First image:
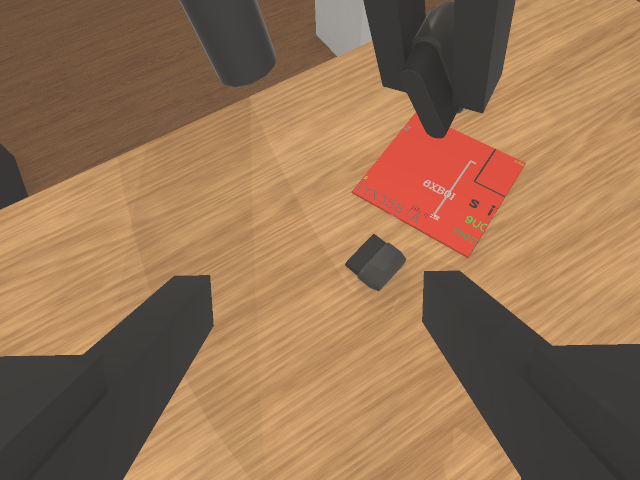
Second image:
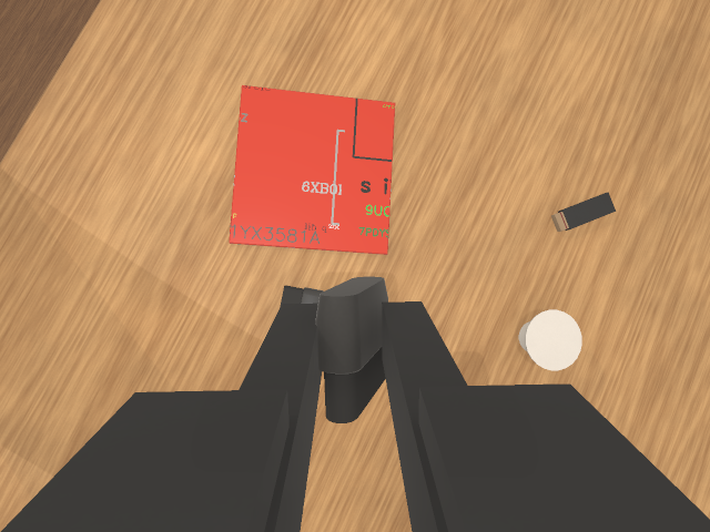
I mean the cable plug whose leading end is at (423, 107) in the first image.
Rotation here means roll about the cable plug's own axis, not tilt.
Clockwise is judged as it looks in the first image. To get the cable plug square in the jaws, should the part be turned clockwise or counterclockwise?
Clockwise

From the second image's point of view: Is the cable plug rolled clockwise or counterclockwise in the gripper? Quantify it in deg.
Clockwise, 19°

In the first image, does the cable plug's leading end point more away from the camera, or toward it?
Toward
